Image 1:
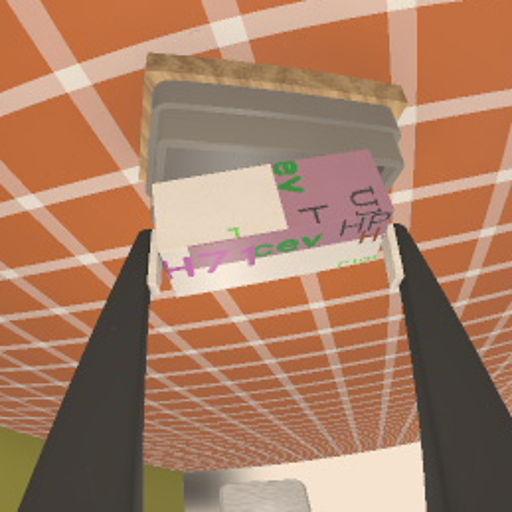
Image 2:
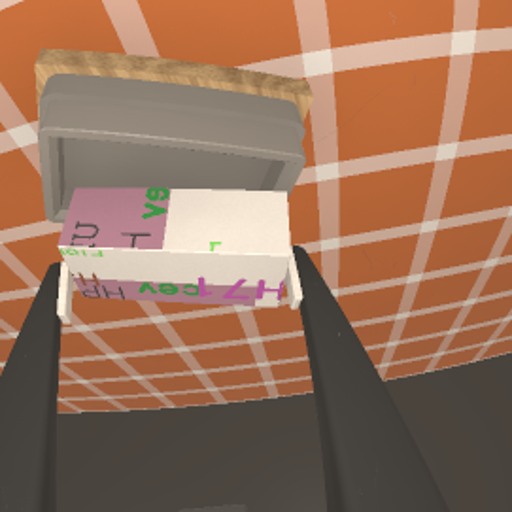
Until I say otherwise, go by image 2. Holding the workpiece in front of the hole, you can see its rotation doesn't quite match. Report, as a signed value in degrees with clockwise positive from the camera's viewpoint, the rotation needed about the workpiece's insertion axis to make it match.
+13.8 degrees
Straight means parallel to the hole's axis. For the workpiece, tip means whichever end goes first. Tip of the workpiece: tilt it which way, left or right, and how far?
6.2° to the left
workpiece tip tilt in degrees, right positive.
6.2
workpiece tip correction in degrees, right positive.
-6.2
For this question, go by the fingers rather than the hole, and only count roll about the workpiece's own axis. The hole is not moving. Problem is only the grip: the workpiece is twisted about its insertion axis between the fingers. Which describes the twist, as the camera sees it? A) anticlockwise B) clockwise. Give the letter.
A
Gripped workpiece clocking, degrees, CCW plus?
+2.2°
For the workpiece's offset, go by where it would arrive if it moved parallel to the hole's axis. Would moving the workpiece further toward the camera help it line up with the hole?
Yes
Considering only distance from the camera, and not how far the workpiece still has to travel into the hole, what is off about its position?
It is too far from the camera
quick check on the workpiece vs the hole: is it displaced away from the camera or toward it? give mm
away from the camera, 7 mm
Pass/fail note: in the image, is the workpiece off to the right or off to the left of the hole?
Off to the right
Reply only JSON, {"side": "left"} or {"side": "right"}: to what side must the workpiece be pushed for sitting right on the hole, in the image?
{"side": "left"}
